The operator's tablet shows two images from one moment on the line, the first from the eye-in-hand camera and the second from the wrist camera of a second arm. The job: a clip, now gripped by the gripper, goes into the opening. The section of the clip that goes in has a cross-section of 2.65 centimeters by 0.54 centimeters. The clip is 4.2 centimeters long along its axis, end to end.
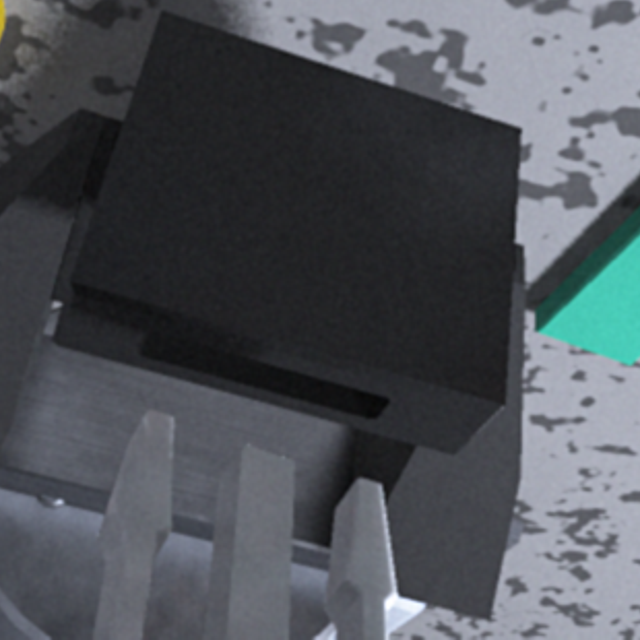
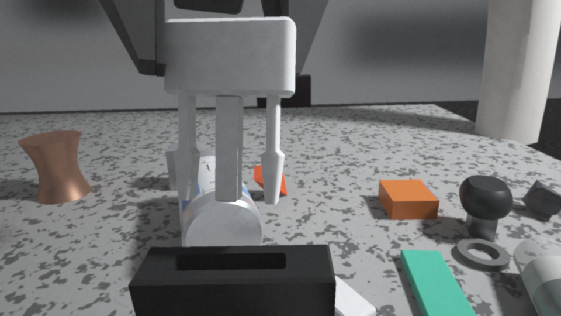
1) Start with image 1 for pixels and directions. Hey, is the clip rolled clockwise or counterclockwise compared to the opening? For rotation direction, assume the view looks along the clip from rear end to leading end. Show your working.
Across its leading end, its midline runs from [137, 427] to [370, 502]
Matched to the opening, that would run from [132, 438] to [376, 493]
So it's rolled about 7° clockwise
So: clockwise
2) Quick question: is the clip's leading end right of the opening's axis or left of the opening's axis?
right
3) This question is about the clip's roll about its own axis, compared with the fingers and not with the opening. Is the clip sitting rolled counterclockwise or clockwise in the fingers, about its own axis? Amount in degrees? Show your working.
Across its leading end, its midline runs from [137, 427] to [370, 502]
Square in the fingers, that would run from [129, 471] to [384, 461]
So it's rolled about 28° clockwise
So: 28 degrees clockwise
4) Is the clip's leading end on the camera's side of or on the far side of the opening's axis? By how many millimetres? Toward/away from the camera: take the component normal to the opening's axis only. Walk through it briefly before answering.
Image 1: leading end at [257, 466], opening at [263, 376]
Image 2: leading end at [228, 200], opening at [229, 261]
Let g be the gap along the axis, d the offset away from image 1's camera, and s the offset to the right in image 1
s ≈ 1.1 mm
In image 1 it looks 8.1 mm out along the axis: 0.89 g + 0.45 d = 8.1
In image 2 it looks 14.2 mm out along the axis: 0.77 g - 0.63 d - 0.02 s = 14.2
Solving: g = 12.7 mm, d = -7.1 mm
So: 7.1 mm to the camera's side
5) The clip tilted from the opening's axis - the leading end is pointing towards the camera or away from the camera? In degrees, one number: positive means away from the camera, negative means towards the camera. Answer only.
18
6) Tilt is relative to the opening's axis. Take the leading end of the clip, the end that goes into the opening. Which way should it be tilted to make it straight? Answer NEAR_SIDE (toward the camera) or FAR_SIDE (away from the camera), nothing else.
NEAR_SIDE
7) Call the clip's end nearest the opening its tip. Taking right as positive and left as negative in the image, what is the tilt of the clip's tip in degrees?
-6°
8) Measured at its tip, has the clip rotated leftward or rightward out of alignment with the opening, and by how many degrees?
Leftward, 6°
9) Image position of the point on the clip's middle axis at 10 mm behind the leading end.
[251, 557]
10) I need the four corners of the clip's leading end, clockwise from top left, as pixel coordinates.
[148, 408], [383, 485], [358, 519], [126, 446]
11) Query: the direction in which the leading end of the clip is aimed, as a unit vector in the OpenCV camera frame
[-0.03, -0.52, 0.85]
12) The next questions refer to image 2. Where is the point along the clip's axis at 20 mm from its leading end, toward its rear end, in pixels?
[229, 117]
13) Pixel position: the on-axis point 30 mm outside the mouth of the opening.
[217, 144]
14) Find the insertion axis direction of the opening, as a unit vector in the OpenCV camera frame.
[0.03, 0.92, 0.40]
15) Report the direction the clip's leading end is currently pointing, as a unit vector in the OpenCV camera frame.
[-0.02, 1.00, 0.08]
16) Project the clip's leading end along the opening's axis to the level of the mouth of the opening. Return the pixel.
[233, 242]
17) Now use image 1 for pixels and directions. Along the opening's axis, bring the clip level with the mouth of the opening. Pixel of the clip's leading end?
[280, 346]
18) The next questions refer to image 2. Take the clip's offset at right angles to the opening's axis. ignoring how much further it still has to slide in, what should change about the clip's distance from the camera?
make it closer
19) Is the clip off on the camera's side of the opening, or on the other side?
the other side
